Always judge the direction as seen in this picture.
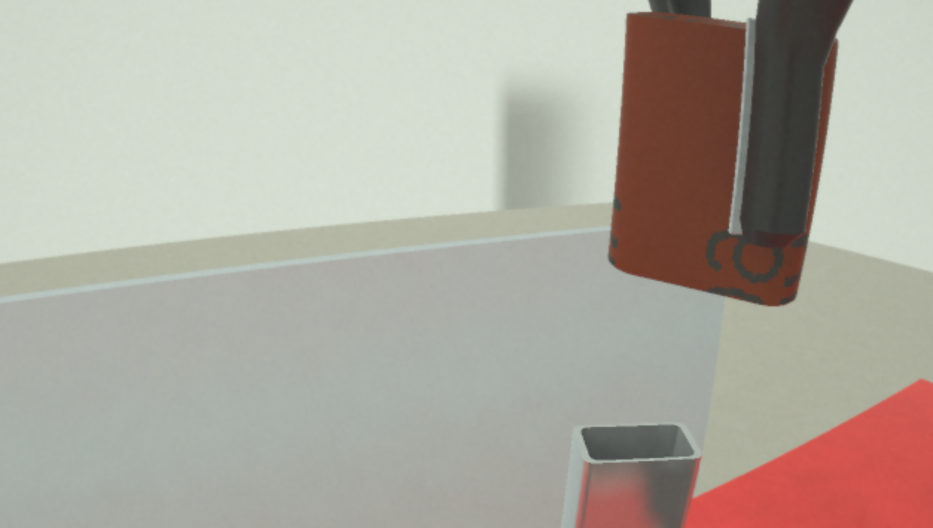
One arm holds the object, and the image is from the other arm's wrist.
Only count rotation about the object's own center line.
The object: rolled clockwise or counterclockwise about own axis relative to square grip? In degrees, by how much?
clockwise, 31°
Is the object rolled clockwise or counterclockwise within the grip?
clockwise
